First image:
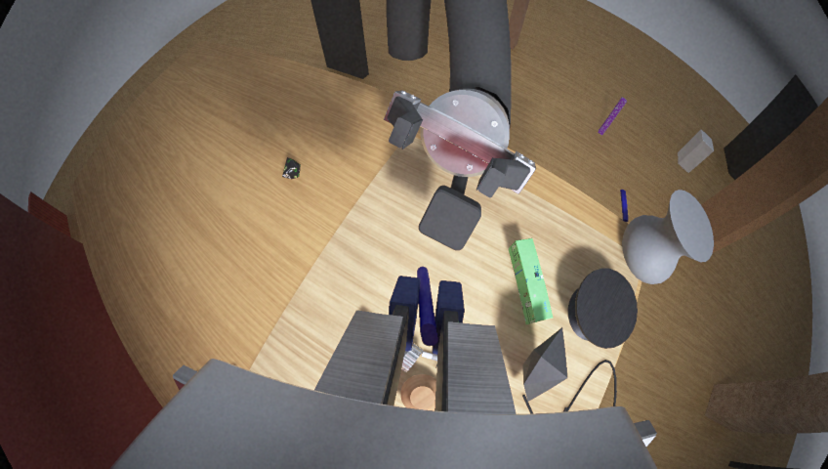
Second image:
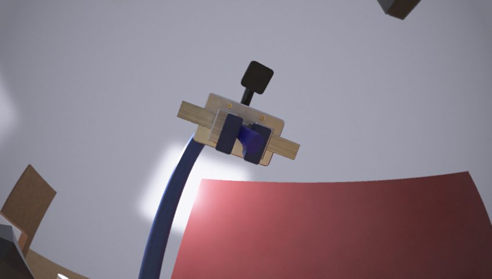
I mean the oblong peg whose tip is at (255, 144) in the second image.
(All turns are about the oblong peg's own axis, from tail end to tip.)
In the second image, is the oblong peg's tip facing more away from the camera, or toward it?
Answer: Toward

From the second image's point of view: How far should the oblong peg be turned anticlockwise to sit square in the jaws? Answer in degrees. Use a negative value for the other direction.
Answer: 15

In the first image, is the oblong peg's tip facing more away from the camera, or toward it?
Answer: Away
